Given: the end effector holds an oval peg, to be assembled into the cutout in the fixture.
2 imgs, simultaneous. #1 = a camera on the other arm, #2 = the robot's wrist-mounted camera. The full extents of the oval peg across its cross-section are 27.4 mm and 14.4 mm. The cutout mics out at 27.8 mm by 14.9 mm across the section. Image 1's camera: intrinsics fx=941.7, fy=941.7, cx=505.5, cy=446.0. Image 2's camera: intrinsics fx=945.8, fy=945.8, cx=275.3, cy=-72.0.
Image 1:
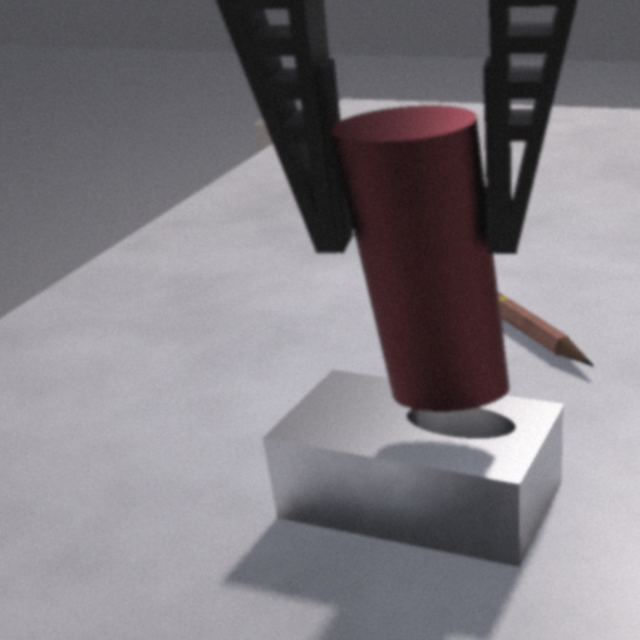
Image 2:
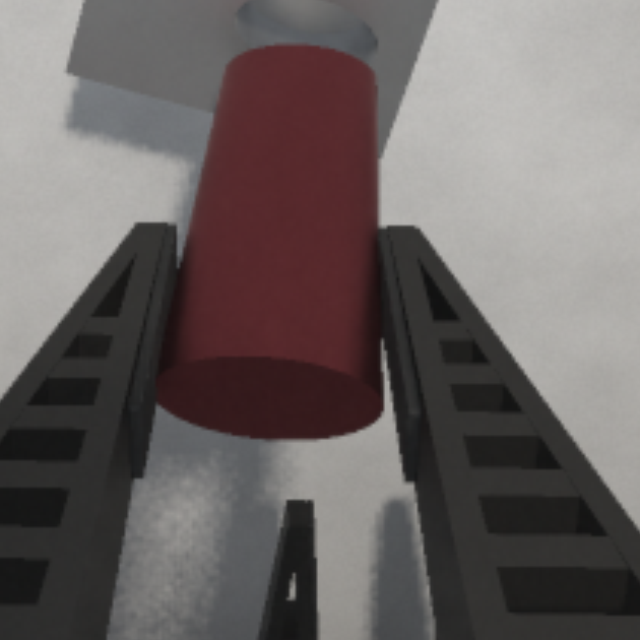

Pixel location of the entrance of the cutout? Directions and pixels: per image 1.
(460, 421)
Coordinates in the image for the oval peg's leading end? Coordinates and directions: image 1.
(450, 391)
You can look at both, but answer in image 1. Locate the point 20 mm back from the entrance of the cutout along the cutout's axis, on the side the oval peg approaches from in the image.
(457, 346)
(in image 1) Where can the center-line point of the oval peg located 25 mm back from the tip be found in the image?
(434, 301)
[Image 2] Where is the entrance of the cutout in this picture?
(307, 34)
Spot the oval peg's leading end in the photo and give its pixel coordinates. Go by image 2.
(299, 78)
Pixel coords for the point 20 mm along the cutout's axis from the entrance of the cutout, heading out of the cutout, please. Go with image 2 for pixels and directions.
(309, 78)
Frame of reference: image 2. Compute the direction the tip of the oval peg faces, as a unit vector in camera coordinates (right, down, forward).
[0.08, -0.44, 0.89]
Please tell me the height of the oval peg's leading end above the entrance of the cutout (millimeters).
10.5 mm
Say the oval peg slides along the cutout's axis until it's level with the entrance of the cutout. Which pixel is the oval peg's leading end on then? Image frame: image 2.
(298, 55)
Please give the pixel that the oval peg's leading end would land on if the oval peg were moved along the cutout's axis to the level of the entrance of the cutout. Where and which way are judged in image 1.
(453, 430)
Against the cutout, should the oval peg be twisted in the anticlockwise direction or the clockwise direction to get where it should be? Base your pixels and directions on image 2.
clockwise
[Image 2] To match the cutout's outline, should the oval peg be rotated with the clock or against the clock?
with
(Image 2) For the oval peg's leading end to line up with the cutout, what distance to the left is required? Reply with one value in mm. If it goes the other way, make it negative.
-1.7
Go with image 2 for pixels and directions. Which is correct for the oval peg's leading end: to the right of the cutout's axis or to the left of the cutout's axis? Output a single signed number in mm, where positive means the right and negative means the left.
-1.7
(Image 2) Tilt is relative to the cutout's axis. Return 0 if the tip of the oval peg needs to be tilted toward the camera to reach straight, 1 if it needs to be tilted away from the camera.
1
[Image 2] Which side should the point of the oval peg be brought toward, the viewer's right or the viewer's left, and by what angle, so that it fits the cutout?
The viewer's left, 5°
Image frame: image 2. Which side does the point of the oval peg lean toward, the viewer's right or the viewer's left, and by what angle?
The viewer's right, 5°
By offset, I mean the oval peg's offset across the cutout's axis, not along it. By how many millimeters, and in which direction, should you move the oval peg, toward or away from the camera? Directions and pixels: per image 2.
4.1 mm toward the camera
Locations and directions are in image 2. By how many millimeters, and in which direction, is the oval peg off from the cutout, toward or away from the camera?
4.1 mm away from the camera
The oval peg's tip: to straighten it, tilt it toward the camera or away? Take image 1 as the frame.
Toward, by 11°.
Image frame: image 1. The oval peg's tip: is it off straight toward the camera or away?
Away, by 11°.
